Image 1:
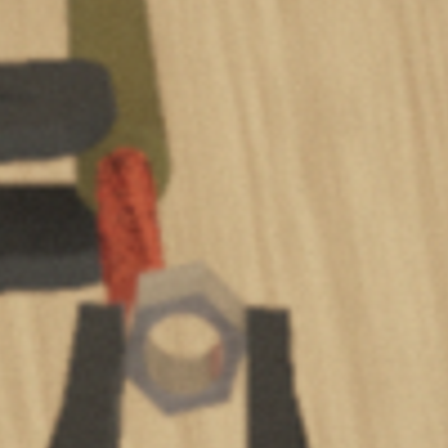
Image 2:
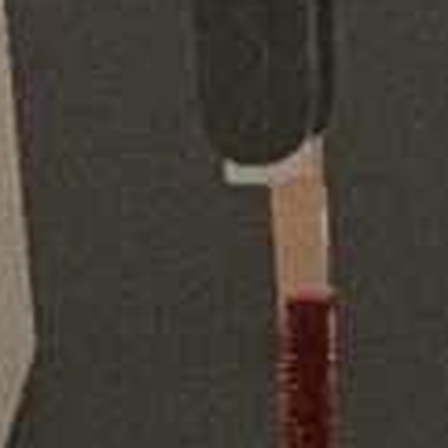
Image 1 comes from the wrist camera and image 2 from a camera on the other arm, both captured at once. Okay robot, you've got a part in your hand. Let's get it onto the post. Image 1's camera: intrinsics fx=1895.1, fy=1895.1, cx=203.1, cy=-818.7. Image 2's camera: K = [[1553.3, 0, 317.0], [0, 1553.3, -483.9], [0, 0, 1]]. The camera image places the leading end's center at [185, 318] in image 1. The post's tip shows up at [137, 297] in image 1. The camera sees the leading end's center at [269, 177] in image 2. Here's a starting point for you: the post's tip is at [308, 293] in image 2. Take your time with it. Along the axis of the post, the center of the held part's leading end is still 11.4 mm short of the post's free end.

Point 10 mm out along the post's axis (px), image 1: [144, 368]
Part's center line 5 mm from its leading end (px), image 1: [183, 354]
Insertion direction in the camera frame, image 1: [-0.10, -0.03, 0.99]
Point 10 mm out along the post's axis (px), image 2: [307, 191]
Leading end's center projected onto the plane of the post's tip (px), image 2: [269, 289]
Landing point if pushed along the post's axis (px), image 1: [174, 241]
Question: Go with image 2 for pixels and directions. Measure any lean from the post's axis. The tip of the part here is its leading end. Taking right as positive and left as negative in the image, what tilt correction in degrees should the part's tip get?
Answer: -3°
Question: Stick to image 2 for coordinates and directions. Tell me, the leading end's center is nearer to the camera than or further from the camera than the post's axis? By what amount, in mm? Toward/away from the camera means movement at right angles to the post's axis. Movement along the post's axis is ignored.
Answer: Further, 4.5 mm
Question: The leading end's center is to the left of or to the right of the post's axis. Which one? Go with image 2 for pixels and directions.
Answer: Left
